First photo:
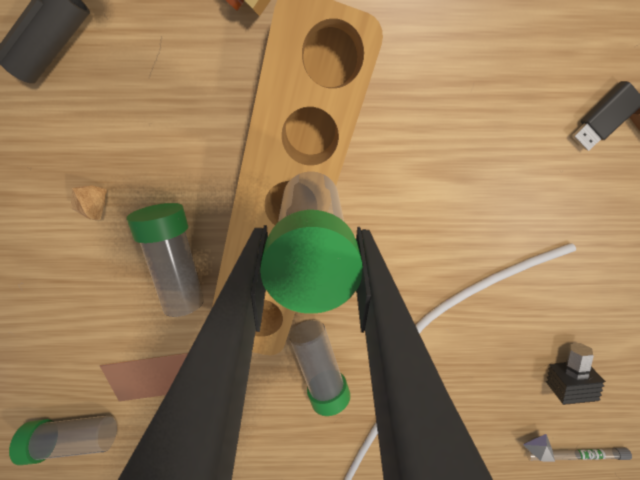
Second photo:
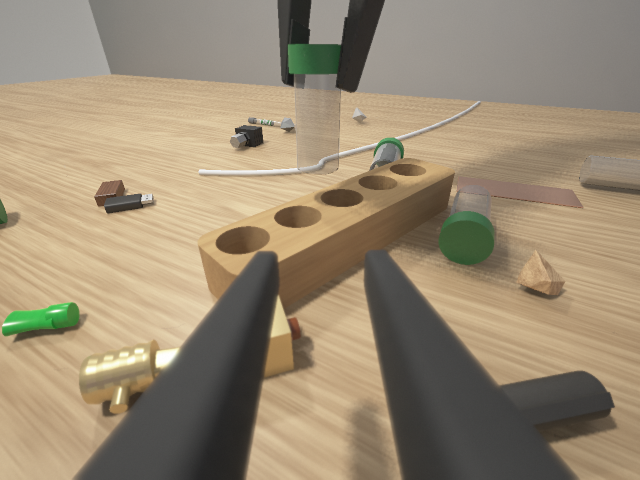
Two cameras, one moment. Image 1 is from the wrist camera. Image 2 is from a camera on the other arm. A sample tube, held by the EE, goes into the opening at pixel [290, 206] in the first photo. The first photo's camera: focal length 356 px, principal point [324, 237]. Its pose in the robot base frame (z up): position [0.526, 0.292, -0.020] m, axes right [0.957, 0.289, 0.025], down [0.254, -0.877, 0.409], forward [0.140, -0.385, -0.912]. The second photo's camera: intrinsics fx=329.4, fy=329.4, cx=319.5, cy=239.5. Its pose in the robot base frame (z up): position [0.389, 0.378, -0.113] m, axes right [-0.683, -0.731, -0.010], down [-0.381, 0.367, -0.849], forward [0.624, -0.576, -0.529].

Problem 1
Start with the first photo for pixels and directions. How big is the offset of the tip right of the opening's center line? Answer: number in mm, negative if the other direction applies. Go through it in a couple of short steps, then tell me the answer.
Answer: Tip at [311, 197], opening at [290, 206]
Gap along the axis ≈ 22.4 mm
Pushed straight in, it lands at [311, 184]
Its miss has a component of 17.9 px right
Scale that way ≈ 1.82 px/mm
Offset = 17.9 / 1.82 = 9.8 mm
Answer: 9.8
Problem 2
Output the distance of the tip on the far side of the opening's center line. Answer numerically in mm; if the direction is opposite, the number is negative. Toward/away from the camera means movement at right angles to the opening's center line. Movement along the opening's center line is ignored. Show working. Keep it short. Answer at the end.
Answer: The first photo: tip at [311, 197], opening at [290, 206]
The second photo: tip at [317, 168], opening at [341, 197]
Let g be the gap along the axis, d the offset away from the first photo's camera, and s the offset to the right in the first photo
s ≈ 9.8 mm
In the first photo it looks -6.2 mm out along the axis: 0.33 g + 0.94 d - 0.07 s = -6.2
In the second photo it looks 18.0 mm out along the axis: 0.91 g + 0.34 d + 0.23 s = 18.0
Solving: g = 22.4 mm, d = -13.7 mm
Answer: -13.7
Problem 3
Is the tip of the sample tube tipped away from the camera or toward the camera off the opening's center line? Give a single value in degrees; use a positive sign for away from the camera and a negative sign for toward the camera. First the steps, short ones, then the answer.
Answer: Tip at [311, 197]
50 mm back along its center line: [311, 245]
If it were straight, that would be at [309, 240]
The difference has a component of 5.1 px away from the camera
At about 2.53 px/mm, that's 5.1 / 2.53 = 2.0 mm
Its rear end leans asin(2.0 / 50) = 2° that way, so its tip points toward the camera
Answer: -2
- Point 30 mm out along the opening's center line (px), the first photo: [287, 227]
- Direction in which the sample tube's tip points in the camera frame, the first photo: [-0.04, -0.45, 0.89]
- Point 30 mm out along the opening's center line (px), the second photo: [343, 154]
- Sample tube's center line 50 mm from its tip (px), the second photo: [317, 82]
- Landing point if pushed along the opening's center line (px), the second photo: [318, 200]
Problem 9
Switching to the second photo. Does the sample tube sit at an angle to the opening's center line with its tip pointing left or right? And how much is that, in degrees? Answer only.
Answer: Left, 1°
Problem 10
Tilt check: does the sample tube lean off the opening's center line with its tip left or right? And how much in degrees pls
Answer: Left, 1°
